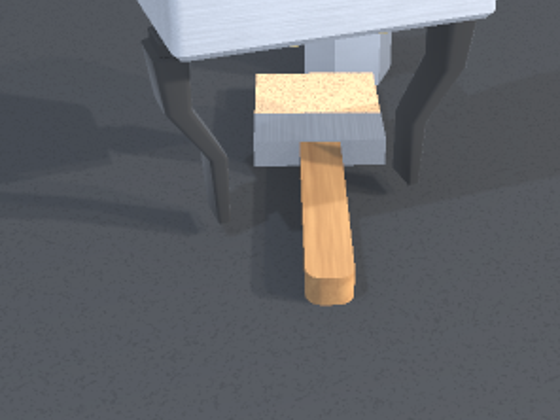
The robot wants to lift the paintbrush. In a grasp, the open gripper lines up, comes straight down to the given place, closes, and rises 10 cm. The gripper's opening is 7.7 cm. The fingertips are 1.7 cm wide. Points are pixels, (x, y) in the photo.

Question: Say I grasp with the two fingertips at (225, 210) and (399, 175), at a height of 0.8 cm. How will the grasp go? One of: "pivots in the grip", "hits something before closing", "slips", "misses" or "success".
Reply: success
